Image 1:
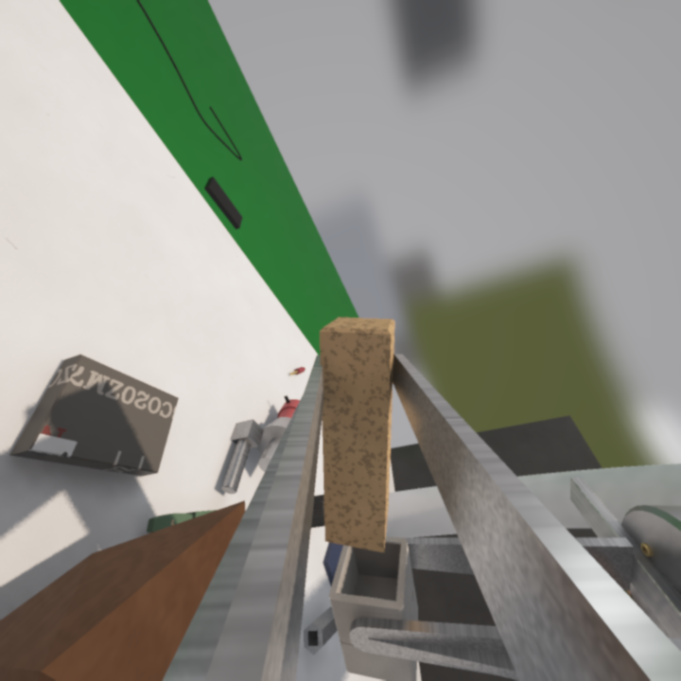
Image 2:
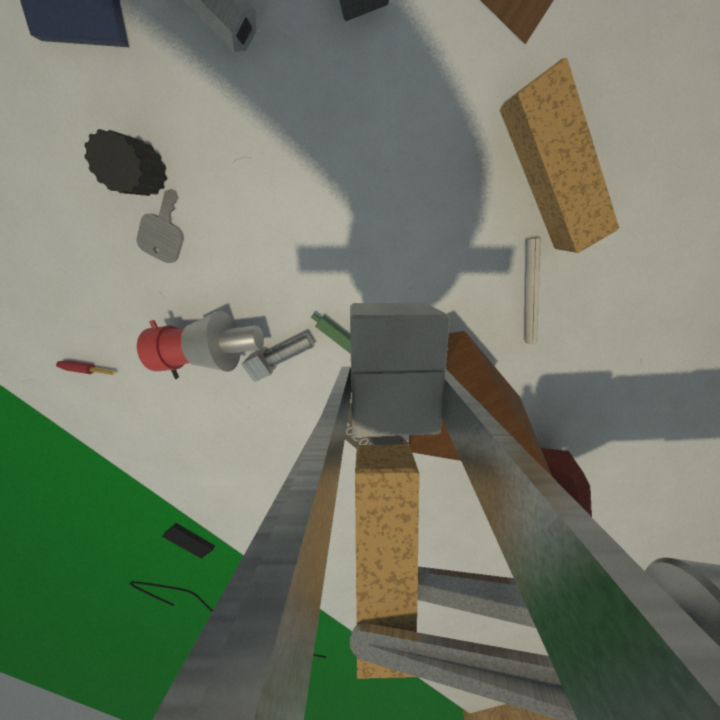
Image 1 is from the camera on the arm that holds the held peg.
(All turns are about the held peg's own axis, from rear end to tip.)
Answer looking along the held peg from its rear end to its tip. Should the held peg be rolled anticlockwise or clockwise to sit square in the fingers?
anticlockwise

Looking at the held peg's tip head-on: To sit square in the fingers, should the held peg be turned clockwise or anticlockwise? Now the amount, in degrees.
clockwise, 14 deg

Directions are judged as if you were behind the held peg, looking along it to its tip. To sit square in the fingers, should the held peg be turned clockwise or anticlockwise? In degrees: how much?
anticlockwise, 14 deg

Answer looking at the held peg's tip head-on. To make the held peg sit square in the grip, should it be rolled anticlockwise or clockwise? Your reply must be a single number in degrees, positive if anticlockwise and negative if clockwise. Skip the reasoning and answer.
-14
